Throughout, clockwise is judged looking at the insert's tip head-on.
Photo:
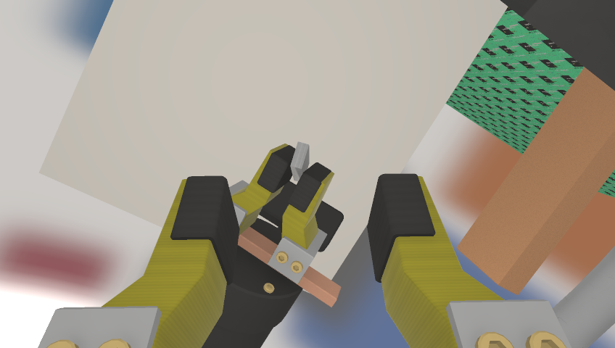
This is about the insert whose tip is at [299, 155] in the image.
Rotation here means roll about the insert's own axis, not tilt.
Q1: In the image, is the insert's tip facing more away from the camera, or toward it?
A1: toward

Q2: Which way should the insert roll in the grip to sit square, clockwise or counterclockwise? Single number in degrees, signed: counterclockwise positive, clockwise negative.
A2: -16

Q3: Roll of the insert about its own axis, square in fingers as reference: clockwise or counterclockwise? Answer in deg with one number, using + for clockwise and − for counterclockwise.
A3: -16
